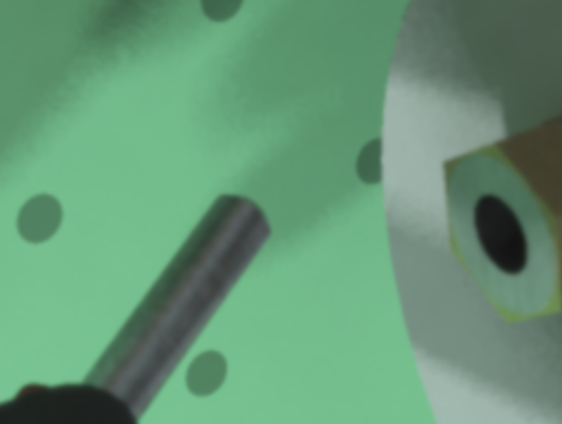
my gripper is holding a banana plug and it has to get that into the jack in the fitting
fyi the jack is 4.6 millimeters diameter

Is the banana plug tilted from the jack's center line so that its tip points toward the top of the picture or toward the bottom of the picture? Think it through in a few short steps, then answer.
Tip at (247, 210)
10 mm back along its center line: (159, 333)
If it were straight, that would be at (106, 263)
The difference has a component of 84.0 px toward the bottom of the picture
At about 17.3 px/mm, that's 84.0 / 17.3 = 4.9 mm
Its tail end leans asin(4.9 / 10) = 29° that way, so its tip points toward the top of the picture
Answer: up
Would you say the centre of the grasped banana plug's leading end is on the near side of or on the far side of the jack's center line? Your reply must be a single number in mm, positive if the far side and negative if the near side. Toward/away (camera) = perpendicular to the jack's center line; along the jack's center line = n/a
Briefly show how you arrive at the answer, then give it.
Tip at (247, 210), jack at (501, 234)
Gap along the axis ≈ 4.4 mm
Pushed straight in, it lands at (307, 188)
Its miss has a component of 161.3 px to the far side
Scale that way ≈ 8.83 px/mm
Offset = 161.3 / 8.83 = 18.3 mm
Answer: 18.3
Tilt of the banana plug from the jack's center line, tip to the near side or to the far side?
far side
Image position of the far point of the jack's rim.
(479, 241)
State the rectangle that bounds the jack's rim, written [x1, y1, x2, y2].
[474, 193, 529, 274]
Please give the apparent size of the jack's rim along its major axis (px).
86 px
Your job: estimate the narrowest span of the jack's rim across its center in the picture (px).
46 px
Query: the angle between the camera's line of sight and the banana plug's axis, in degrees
62°
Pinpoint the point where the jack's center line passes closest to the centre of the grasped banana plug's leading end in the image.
(436, 260)
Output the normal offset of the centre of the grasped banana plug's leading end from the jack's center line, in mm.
19.4 mm
